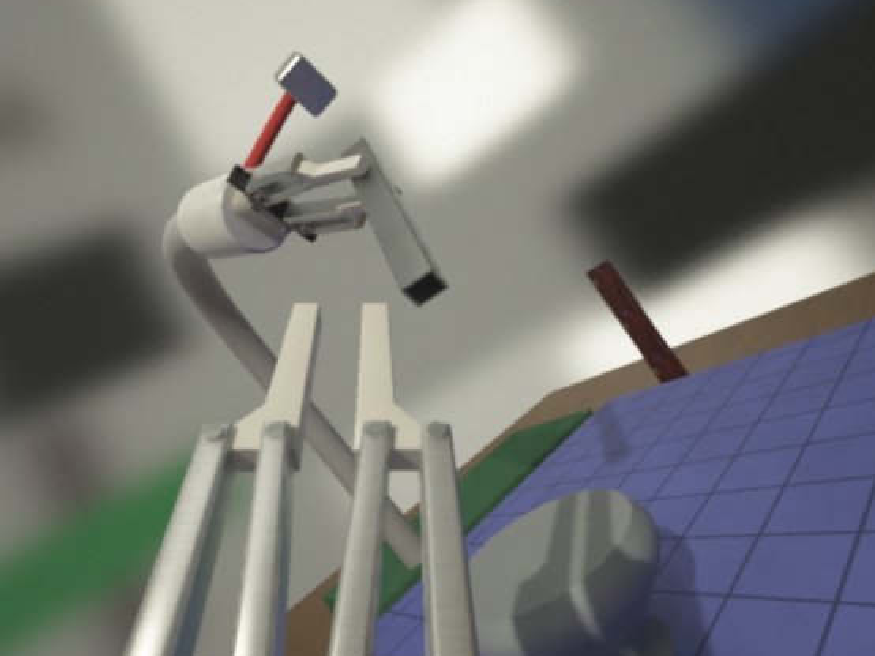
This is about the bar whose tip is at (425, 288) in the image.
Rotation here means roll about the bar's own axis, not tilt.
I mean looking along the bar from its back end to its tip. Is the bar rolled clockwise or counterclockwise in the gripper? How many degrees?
counterclockwise, 7°
